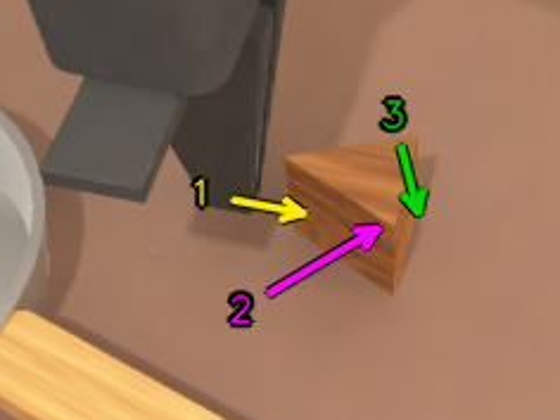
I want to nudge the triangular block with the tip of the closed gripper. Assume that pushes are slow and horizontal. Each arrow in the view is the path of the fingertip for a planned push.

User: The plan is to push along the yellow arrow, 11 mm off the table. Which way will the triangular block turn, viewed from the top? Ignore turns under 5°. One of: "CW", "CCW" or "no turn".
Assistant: no turn
